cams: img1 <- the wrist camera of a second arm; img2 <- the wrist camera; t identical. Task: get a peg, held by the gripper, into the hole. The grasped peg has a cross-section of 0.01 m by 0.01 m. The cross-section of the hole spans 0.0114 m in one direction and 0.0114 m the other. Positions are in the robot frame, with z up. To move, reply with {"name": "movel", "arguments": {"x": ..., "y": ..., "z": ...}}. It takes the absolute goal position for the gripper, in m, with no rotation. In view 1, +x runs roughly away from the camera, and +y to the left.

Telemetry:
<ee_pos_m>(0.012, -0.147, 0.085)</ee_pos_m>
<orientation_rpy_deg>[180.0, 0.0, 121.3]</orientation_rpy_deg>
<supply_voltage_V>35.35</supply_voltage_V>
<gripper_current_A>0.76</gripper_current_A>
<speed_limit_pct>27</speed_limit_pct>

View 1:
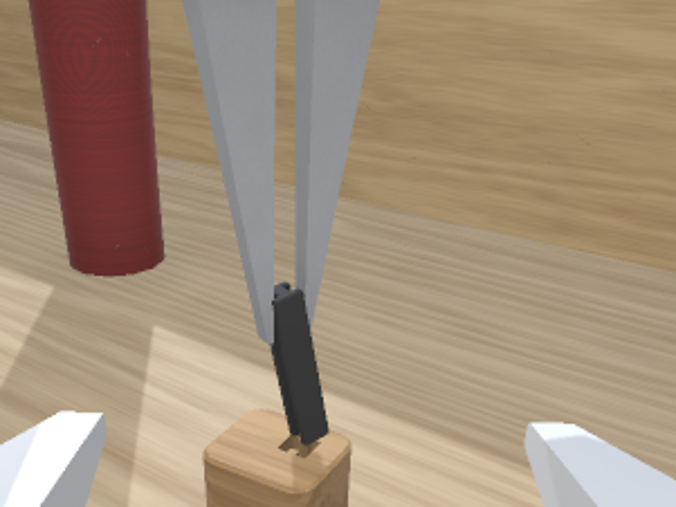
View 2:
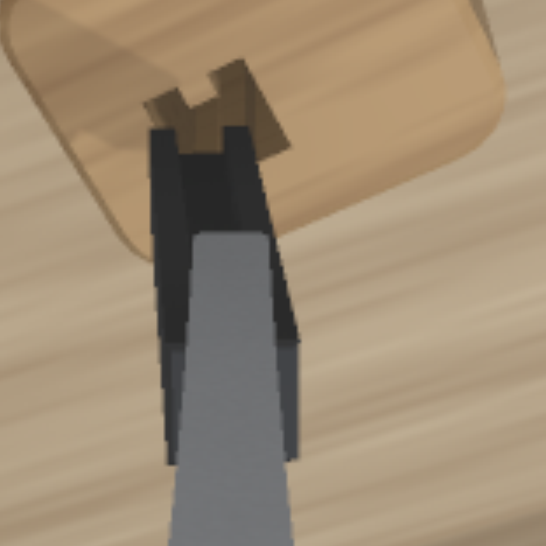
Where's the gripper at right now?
(0.012, -0.147, 0.085)
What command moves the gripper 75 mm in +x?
{"name": "movel", "arguments": {"x": 0.087, "y": -0.147, "z": 0.085}}
